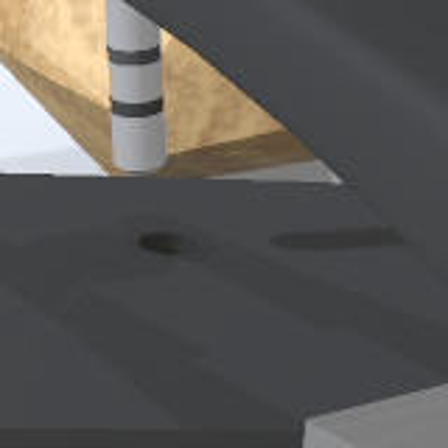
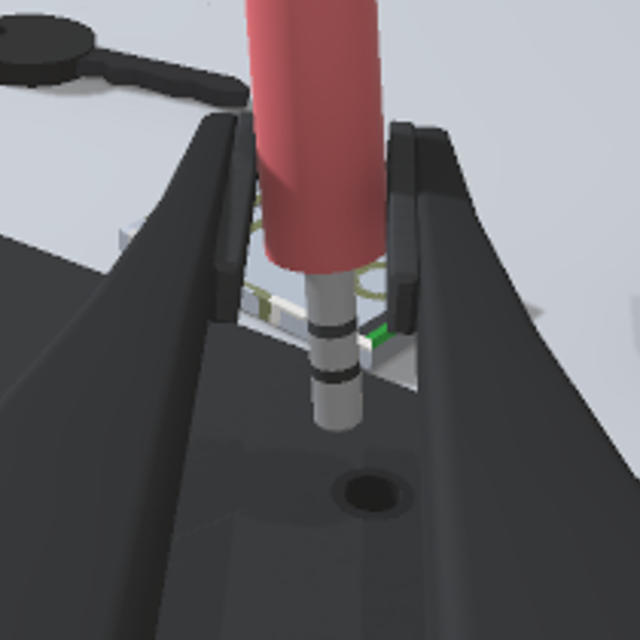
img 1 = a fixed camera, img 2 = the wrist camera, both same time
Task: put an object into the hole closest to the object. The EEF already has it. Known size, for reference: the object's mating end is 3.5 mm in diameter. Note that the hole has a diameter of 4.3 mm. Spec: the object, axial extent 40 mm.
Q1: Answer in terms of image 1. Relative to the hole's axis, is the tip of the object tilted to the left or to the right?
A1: right
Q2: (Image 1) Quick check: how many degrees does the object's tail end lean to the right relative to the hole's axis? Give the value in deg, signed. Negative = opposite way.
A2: -7
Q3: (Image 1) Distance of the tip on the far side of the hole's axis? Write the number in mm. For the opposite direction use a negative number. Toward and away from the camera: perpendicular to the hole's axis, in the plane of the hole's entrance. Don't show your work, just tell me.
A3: -1.6
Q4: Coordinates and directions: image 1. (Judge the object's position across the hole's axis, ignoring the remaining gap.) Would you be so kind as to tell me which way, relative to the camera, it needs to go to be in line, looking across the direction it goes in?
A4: Away from the camera
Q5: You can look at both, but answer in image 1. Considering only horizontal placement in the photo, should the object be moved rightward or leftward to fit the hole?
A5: It should be moved rightward.
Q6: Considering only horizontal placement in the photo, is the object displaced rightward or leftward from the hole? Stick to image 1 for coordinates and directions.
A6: It's displaced leftward.
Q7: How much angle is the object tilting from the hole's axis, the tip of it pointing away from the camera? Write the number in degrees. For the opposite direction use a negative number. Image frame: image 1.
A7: +3
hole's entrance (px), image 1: (168, 244)
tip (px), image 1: (140, 168)
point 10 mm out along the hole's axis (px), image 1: (180, 101)
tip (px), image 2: (339, 422)
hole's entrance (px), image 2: (372, 493)
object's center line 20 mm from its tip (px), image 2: (321, 165)
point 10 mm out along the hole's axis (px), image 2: (382, 375)
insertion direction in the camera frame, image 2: [-0.07, 0.93, 0.35]
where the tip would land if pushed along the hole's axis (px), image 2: (334, 489)
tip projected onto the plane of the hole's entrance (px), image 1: (134, 249)
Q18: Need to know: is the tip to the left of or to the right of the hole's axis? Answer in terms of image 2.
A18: left
